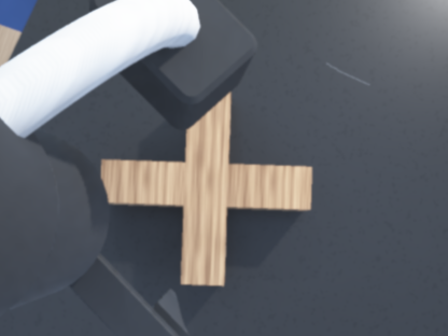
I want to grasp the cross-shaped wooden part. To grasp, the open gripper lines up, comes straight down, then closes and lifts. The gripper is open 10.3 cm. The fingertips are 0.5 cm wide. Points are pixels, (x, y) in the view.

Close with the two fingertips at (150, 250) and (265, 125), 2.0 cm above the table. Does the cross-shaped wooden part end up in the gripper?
Yes.
